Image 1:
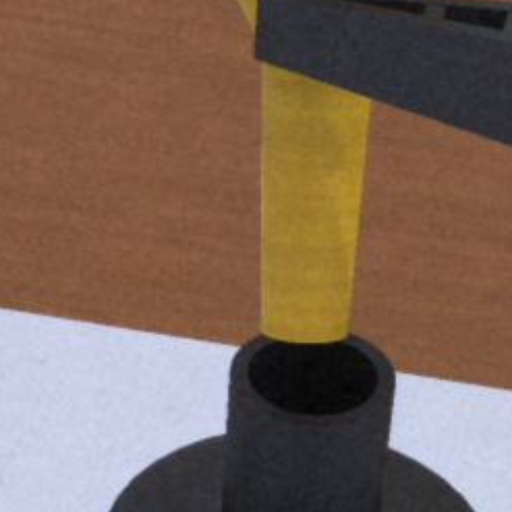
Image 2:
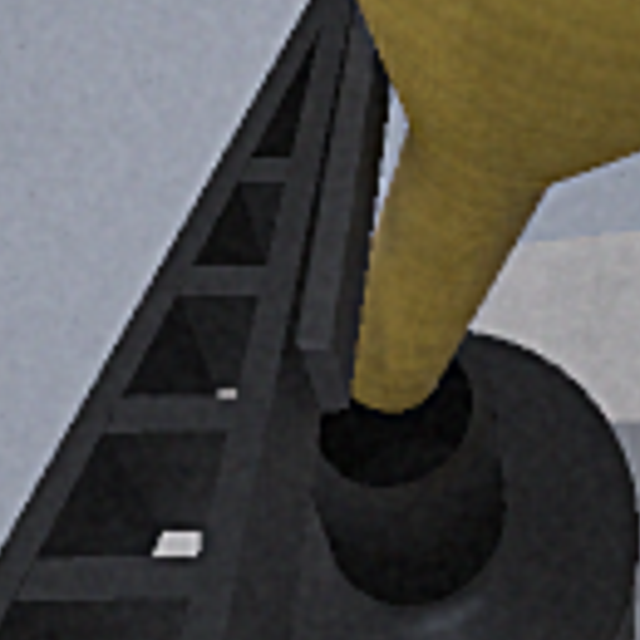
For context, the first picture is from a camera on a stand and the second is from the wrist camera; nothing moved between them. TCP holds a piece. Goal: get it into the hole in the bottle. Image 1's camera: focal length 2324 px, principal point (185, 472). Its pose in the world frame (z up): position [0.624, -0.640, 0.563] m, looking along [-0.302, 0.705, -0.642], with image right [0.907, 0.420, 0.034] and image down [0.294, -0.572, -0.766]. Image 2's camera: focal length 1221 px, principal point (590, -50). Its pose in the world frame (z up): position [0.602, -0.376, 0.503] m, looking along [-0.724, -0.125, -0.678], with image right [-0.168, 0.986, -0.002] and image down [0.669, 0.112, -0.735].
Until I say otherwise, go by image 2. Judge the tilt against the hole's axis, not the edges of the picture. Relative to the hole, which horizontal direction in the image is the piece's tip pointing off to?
Left

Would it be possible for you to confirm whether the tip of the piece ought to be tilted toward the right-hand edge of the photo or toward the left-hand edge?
It ought to be tilted toward the right-hand edge.

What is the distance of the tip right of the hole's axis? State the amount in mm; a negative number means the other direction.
0.6

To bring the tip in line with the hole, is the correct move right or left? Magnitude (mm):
0.6 mm left

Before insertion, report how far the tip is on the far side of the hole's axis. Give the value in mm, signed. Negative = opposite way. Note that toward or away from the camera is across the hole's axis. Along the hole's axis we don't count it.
1.6

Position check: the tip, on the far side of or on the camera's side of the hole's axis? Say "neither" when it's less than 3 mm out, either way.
neither
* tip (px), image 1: (303, 331)
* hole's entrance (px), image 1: (312, 374)
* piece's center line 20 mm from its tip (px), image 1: (311, 181)
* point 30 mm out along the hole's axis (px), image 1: (329, 184)
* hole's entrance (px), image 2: (393, 407)
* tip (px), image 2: (388, 362)
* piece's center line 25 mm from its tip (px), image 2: (452, 215)
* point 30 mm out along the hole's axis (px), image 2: (356, 252)
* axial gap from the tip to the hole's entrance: 6.8 mm
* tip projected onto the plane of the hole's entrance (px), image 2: (395, 393)
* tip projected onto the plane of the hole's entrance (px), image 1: (300, 372)

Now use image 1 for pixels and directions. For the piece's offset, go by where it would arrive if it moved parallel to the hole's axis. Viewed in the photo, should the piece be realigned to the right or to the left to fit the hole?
Right

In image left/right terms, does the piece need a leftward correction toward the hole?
No
